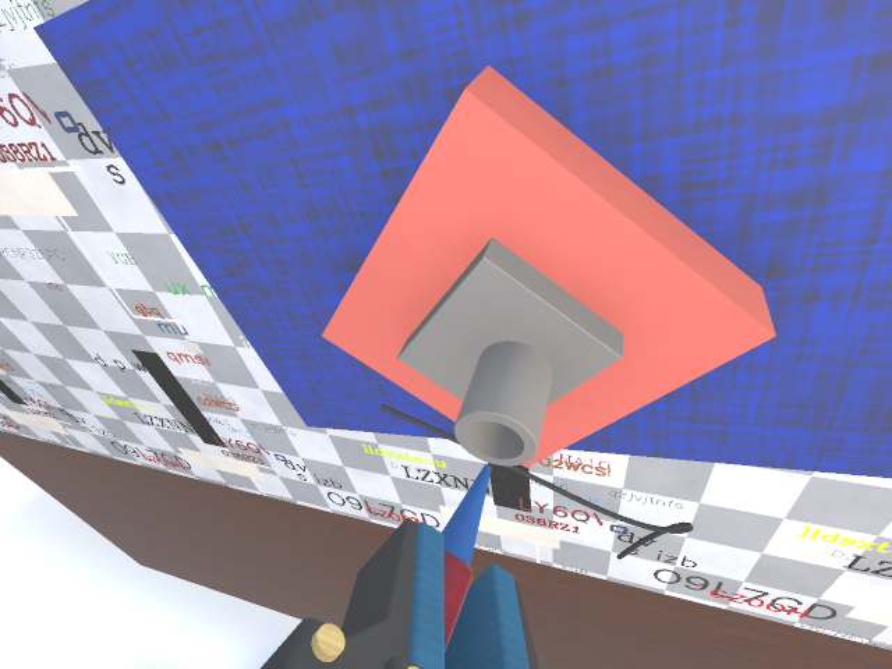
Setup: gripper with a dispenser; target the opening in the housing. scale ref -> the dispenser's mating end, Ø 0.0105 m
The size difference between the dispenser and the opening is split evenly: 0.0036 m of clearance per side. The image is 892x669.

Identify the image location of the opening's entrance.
[494, 440]

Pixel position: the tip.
[488, 466]

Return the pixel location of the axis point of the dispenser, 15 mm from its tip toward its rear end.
[467, 515]

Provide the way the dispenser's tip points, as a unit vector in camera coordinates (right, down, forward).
[0.40, -0.68, 0.61]

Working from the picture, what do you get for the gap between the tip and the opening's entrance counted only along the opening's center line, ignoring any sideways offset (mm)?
9.2

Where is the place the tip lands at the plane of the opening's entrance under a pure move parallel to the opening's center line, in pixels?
[495, 440]

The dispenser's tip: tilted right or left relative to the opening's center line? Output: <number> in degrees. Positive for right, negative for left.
6

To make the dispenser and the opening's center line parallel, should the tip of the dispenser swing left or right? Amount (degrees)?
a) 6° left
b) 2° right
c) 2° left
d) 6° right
a

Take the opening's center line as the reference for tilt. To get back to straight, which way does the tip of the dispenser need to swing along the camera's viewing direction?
Away from the camera

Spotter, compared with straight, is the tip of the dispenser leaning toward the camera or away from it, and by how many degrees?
Toward the camera, 5°

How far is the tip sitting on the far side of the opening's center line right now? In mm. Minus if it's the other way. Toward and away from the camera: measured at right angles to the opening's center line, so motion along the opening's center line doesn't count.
-0.6
